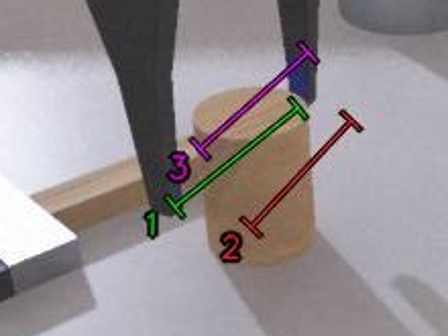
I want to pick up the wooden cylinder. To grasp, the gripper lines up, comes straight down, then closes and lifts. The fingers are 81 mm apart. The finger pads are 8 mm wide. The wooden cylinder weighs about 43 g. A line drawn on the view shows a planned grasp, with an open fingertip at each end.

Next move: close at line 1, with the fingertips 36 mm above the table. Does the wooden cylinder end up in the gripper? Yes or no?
Yes
